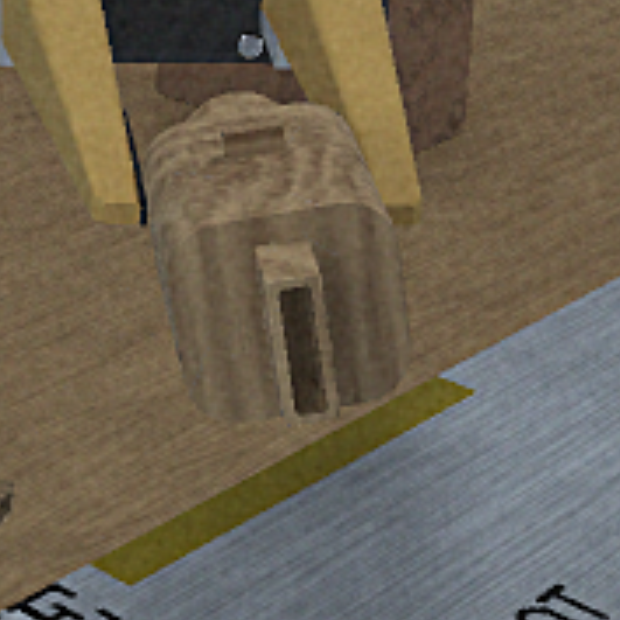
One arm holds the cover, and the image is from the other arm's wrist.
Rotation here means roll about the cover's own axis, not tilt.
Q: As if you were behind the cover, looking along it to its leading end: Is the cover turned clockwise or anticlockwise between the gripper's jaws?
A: Clockwise
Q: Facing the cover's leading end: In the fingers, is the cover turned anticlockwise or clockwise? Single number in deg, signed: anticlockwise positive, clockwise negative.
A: 12
